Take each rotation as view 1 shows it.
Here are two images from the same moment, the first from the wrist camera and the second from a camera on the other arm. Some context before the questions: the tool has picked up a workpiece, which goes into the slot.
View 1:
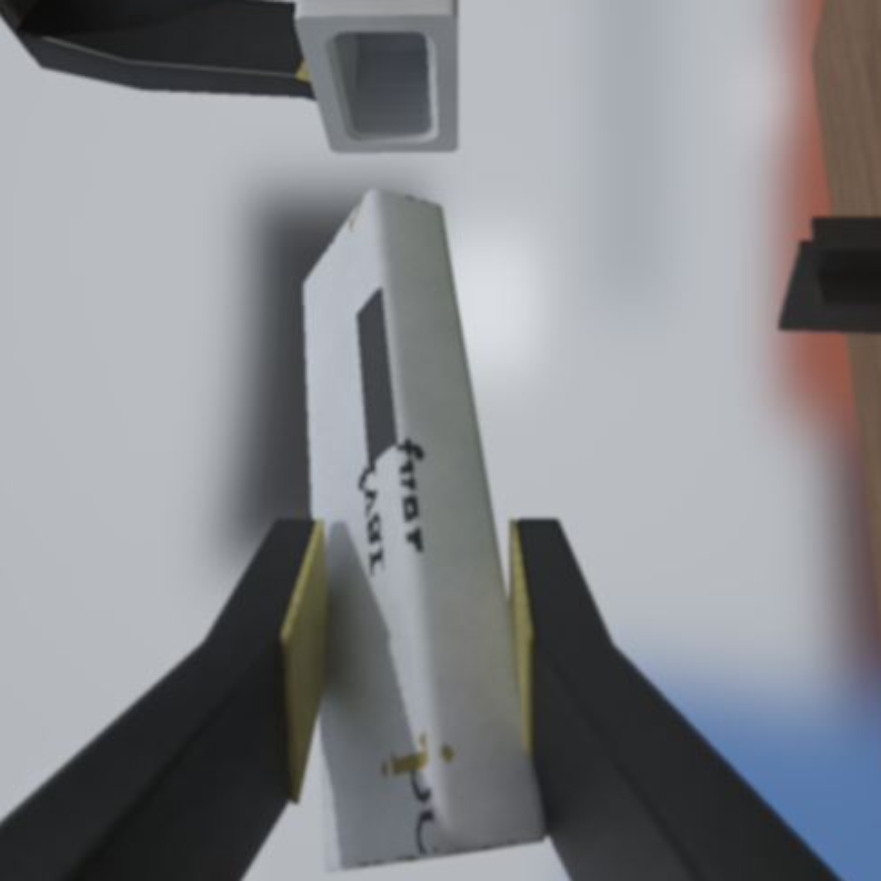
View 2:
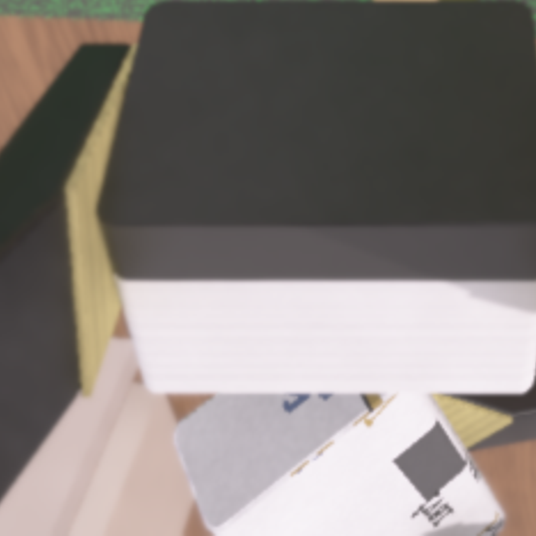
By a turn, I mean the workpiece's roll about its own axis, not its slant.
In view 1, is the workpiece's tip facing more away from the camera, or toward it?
away
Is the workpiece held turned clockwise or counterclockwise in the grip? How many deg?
30° clockwise
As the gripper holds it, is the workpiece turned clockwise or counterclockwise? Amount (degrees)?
30° clockwise
